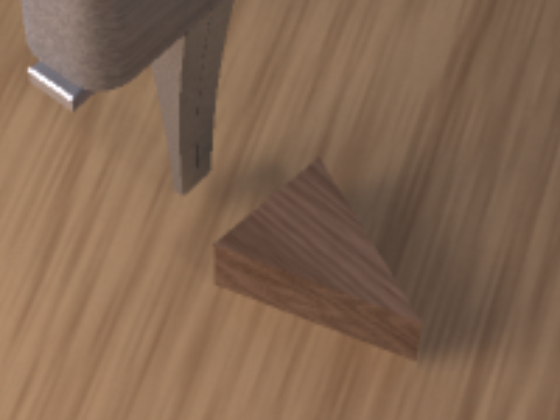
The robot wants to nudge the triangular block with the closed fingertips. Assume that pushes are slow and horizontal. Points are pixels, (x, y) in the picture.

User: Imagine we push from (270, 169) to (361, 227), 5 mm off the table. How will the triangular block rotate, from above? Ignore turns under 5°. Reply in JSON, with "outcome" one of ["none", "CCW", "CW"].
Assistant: {"outcome": "CW"}
